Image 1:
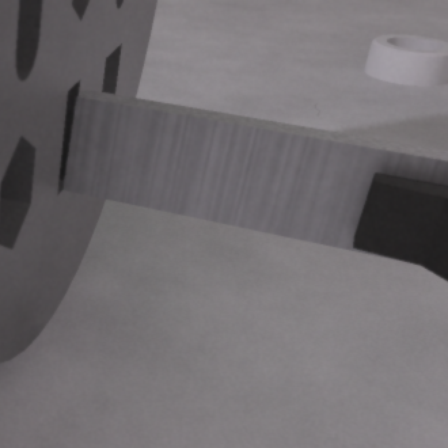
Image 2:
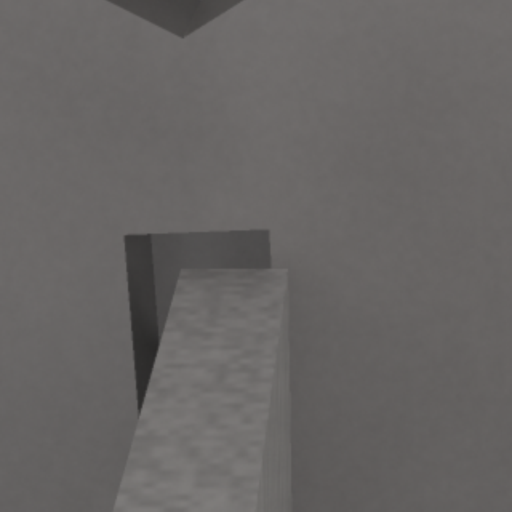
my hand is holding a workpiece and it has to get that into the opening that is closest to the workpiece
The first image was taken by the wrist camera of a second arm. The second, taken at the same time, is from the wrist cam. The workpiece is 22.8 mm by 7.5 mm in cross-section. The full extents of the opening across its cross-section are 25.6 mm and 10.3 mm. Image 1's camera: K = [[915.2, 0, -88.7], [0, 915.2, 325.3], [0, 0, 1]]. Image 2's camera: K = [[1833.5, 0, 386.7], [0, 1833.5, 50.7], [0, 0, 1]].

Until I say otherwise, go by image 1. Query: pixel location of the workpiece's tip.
(72, 140)

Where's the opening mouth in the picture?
(68, 138)

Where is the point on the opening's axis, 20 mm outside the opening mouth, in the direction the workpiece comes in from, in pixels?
(153, 152)

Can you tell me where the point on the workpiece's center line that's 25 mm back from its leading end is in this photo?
(178, 160)

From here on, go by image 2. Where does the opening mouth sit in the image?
(208, 398)

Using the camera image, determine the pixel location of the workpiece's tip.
(238, 413)

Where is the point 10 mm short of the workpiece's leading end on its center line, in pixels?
(226, 481)

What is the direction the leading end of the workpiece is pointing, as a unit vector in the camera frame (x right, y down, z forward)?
[0.00, -0.27, 0.96]

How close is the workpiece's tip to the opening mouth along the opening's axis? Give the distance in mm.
0.5 mm

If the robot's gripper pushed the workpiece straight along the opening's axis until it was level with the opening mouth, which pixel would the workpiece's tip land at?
(239, 410)

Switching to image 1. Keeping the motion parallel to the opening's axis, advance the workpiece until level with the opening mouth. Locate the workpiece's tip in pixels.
(70, 139)

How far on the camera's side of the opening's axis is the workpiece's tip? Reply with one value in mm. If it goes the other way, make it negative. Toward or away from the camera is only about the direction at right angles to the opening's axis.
-2.4

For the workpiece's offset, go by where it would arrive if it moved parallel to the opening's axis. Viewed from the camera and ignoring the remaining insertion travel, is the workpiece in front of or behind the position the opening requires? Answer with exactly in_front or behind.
behind

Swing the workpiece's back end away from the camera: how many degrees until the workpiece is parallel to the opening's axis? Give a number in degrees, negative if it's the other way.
-1

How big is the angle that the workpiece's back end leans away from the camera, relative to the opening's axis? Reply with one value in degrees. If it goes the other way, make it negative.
1

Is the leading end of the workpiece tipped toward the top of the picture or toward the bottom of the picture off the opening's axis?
Up

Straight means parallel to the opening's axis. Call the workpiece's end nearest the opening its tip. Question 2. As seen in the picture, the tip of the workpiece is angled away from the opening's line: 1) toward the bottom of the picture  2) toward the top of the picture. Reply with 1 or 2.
2

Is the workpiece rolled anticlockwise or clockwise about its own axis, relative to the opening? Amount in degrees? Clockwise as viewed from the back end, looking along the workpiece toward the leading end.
2° clockwise
